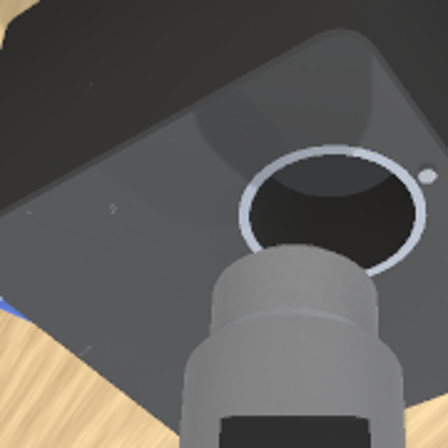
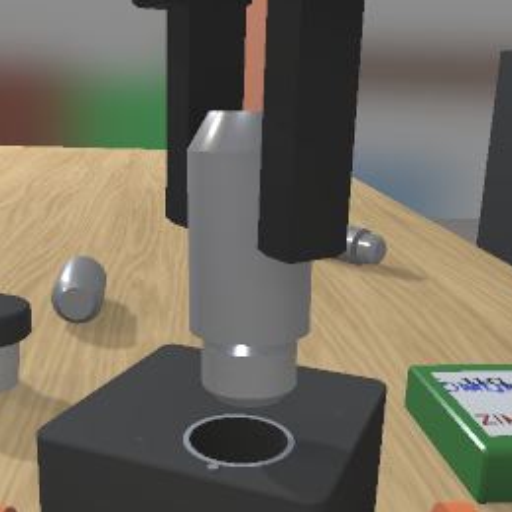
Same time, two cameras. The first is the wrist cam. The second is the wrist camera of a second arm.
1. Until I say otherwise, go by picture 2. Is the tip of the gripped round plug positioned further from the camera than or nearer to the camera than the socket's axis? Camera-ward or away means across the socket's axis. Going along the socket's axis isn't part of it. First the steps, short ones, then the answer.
Picture 2: tip at (249, 395), socket at (238, 439)
Picture 1: tip at (295, 281), socket at (332, 218)
Let g be the gap along the axis, d the offset away from picture 2's camera, and s the offset to the right in picture 2
s ≈ 1.7 mm
In picture 2 it looks 8.8 mm out along the axis: 0.89 g + 0.46 d = 8.8
In picture 1 it looks -4.4 mm across the axis (right is positive): -0.62 d - 0.79 s = -4.4
Solving: g = 7.3 mm, d = 4.9 mm
Answer: further
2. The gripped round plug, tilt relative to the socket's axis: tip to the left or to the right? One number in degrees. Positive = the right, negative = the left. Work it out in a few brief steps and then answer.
Tip at (249, 395)
50 mm back along its center line: (250, 141)
If it were straight, that would be at (259, 142)
The difference has a component of 8.3 px to the left
At about 5.45 px/mm, that's 8.3 / 5.45 = 1.5 mm
Its rear end leans asin(1.5 / 50) = 2° that way, so its tip points to the right
Answer: 2
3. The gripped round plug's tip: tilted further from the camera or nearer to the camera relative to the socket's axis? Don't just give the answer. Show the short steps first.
If it were straight, the gripped round plug would be seen about 66° from end-on
It's seen about 69° from end-on
Its rear end leans 69 - 66 = 3° further from the camera, so its tip points nearer to the camera
Answer: nearer
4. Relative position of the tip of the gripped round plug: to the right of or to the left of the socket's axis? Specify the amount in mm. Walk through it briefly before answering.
Tip at (249, 395), socket at (238, 439)
Gap along the axis ≈ 7.3 mm
Pushed straight in, it lands at (247, 428)
Its miss has a component of 8.6 px to the right
Scale that way ≈ 4.98 px/mm
Offset = 8.6 / 4.98 = 1.7 mm
Answer: right, 1.7 mm
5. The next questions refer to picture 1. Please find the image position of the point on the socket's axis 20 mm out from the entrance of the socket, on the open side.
(334, 350)
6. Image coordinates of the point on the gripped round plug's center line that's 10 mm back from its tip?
(294, 351)
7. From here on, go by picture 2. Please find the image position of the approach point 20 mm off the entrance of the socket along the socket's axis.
(242, 343)
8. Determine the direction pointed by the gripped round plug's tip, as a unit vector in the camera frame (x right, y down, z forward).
[0.00, 0.97, 0.23]
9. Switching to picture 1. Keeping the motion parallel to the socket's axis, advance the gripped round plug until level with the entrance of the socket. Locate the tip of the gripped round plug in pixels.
(295, 235)
